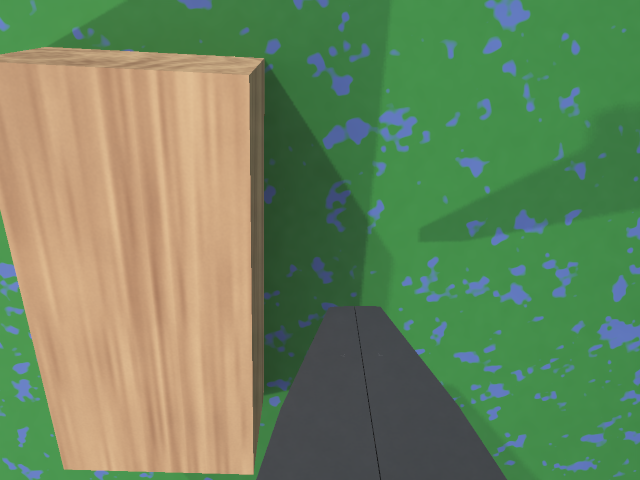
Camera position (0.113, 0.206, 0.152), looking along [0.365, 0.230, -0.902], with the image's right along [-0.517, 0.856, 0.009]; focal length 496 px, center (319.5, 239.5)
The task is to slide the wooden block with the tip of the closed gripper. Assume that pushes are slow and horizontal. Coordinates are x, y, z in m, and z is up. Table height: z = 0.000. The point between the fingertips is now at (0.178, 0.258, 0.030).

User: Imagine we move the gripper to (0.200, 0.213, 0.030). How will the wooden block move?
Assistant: It slides along with almost no turn.

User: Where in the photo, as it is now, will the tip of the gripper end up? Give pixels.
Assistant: (182, 302)

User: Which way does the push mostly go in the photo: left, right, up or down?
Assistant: left

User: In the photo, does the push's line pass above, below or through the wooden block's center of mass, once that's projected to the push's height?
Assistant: Through it

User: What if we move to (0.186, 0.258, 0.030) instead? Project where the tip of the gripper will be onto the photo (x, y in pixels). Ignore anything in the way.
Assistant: (338, 332)

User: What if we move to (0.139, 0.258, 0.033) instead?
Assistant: (435, 211)

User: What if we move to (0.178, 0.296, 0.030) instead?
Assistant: (459, 365)

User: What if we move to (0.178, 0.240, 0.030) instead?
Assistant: (301, 284)

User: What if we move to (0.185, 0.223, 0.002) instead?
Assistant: (248, 237)
